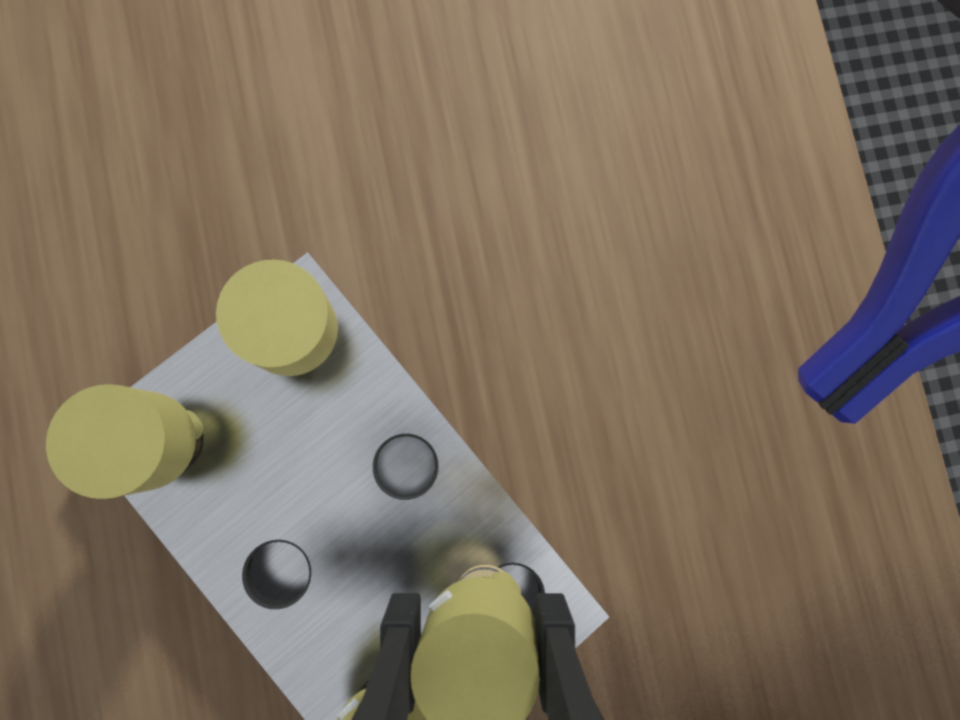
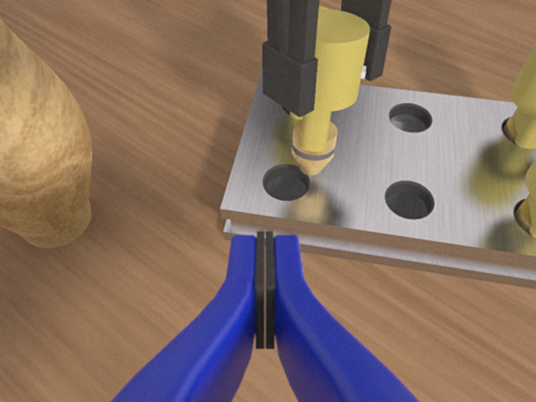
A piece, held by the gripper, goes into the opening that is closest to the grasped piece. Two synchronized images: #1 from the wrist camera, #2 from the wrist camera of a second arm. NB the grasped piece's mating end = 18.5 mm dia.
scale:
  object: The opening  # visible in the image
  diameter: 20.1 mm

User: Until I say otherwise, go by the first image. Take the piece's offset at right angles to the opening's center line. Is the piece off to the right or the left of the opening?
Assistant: It's off to the left.
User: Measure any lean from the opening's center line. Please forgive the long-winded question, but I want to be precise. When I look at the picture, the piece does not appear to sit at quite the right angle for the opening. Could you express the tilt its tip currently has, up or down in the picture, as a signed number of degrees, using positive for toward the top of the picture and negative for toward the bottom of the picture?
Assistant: +7°
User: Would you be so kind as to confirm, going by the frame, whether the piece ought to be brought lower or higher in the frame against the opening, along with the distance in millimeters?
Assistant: Lower, 5.5 mm
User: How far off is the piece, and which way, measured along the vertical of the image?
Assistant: 5.5 mm toward the top
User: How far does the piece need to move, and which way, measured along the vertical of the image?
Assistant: 5.5 mm toward the bottom
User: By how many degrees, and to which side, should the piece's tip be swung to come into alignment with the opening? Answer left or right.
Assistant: 8 degrees, left
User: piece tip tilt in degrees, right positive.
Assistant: 8
